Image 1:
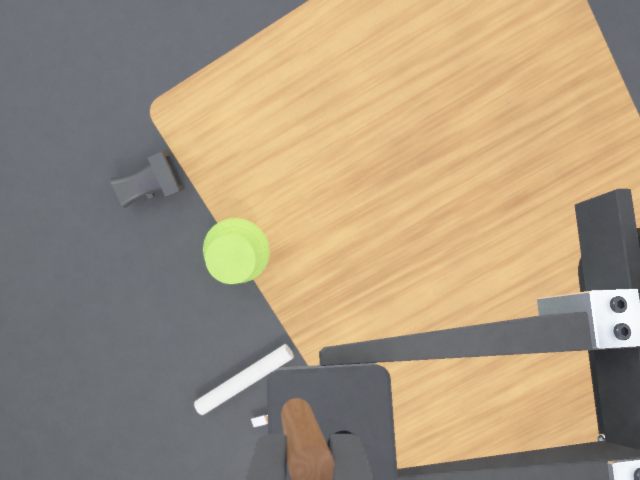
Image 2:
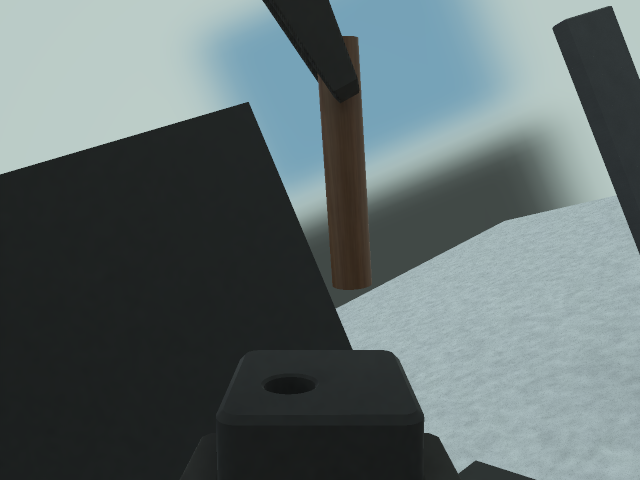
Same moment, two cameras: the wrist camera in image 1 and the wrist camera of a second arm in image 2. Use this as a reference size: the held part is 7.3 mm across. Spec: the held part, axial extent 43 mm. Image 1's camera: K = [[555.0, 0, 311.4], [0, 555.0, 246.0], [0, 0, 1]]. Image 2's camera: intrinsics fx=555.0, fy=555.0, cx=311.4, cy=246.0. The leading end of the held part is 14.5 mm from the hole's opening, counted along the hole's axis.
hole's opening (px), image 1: (343, 448)
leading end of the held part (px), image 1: (296, 414)
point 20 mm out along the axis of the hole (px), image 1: (349, 465)
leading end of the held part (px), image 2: (352, 284)
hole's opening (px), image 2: (289, 383)
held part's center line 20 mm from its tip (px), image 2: (345, 175)
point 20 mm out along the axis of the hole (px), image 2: (288, 264)
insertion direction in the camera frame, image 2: [0.01, 0.99, 0.12]
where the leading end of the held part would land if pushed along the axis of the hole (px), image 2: (352, 361)
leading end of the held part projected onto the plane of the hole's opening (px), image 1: (297, 406)

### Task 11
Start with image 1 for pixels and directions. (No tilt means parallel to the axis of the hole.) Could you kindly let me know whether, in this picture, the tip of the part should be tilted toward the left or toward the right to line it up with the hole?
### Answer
The tip should be tilted toward the right.

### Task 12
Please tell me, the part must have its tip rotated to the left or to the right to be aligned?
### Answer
To the right.

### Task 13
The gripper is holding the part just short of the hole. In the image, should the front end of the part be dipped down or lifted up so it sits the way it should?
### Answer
down

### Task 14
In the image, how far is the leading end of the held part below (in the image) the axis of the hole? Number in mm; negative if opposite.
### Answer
-10.4

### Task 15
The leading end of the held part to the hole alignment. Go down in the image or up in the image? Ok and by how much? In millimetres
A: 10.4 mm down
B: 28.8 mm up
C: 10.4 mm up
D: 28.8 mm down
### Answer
A
